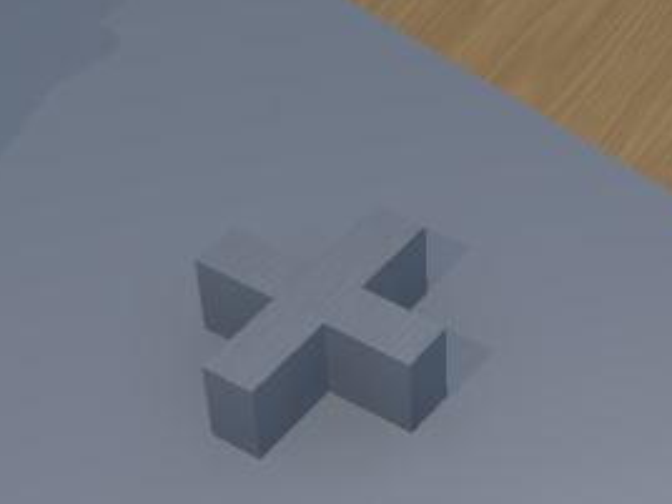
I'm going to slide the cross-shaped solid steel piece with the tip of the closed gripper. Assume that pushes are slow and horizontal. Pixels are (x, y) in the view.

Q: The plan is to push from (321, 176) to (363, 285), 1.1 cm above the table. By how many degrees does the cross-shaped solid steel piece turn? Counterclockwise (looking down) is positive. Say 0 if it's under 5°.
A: -15
